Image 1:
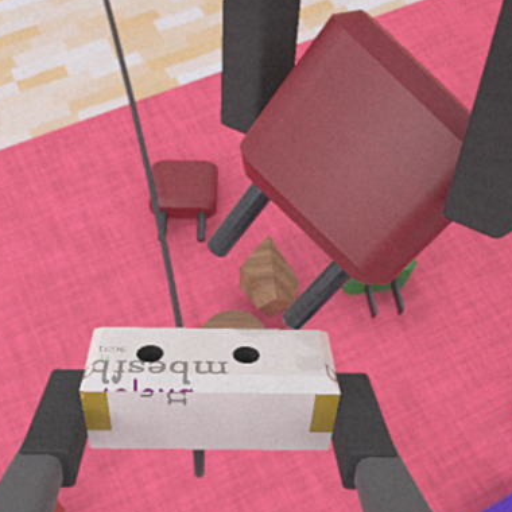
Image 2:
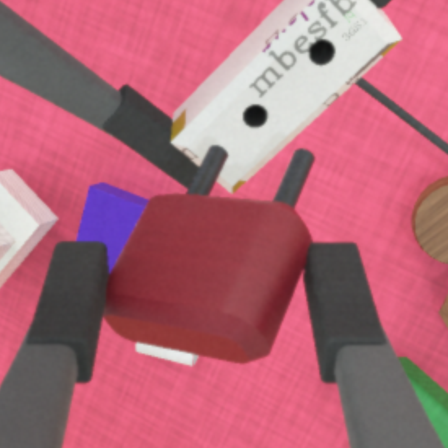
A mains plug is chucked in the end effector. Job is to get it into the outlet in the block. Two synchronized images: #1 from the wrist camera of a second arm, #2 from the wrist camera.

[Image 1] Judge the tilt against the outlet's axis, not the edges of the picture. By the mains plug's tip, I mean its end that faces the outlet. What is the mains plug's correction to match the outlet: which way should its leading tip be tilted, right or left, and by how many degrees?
Right, 34 degrees
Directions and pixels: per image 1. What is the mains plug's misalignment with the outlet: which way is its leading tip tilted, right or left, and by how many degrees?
Left, 34 degrees
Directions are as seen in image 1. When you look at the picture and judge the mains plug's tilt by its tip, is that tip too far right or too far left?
The tip is too far left.
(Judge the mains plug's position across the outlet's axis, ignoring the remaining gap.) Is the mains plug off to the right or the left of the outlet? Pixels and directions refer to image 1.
It's off to the right.
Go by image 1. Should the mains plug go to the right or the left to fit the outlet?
It should go to the left.
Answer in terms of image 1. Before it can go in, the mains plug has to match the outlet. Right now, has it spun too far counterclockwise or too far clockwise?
clockwise
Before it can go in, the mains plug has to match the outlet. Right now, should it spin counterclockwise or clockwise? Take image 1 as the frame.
counterclockwise
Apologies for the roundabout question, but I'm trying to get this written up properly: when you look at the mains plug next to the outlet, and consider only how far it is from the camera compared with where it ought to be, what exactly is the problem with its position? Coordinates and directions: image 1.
It's too far from the camera
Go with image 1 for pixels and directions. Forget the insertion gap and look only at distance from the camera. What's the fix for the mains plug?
Move it toward the camera.
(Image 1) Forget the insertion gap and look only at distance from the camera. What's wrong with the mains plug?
Too far from the camera.
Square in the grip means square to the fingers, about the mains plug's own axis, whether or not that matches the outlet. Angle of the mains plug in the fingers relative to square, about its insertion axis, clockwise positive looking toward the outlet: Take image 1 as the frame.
-23°
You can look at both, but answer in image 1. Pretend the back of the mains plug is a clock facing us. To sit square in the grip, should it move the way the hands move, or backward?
It should move the way the hands move, 23°.
